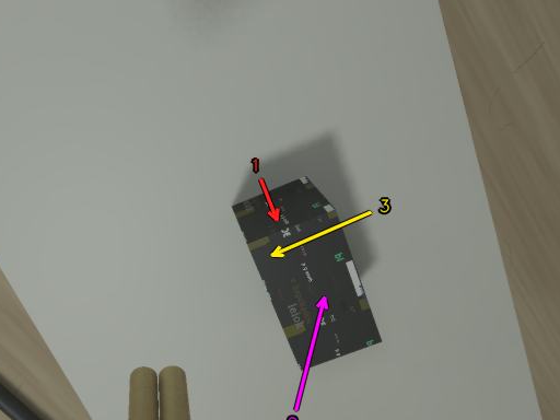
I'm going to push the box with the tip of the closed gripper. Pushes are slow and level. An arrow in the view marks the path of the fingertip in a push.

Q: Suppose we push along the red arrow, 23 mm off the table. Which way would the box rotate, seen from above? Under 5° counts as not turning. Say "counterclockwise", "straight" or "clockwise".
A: straight
